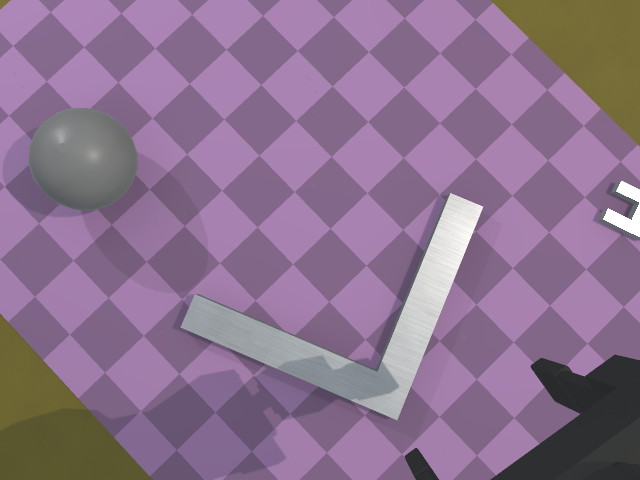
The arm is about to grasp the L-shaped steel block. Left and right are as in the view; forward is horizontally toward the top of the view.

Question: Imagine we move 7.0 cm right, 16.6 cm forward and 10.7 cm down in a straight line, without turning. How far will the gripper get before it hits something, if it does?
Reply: All the way
